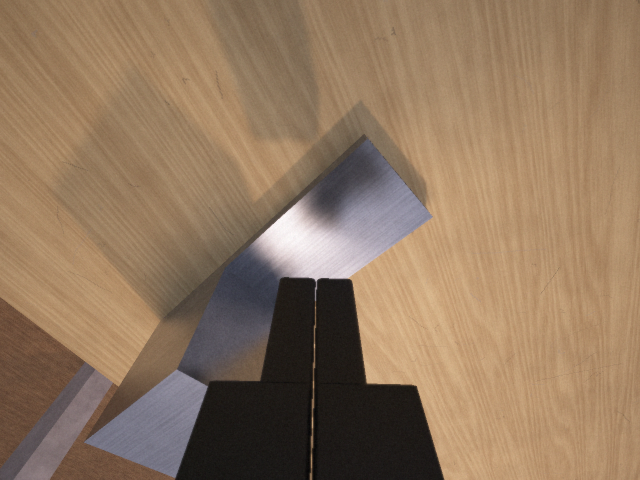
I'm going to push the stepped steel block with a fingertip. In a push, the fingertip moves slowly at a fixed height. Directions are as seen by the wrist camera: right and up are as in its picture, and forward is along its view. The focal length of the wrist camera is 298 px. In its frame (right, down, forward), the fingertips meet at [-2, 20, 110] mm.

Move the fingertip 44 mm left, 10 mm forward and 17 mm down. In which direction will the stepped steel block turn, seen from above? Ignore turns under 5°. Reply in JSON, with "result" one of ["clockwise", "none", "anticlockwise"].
{"result": "anticlockwise"}

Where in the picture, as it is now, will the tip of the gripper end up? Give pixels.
[207, 330]

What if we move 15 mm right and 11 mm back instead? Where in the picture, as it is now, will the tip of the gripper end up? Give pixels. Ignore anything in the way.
[361, 299]

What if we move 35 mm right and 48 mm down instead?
[409, 423]

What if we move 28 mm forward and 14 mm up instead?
[316, 252]

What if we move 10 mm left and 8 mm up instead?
[288, 271]

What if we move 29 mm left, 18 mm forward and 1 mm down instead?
[249, 288]
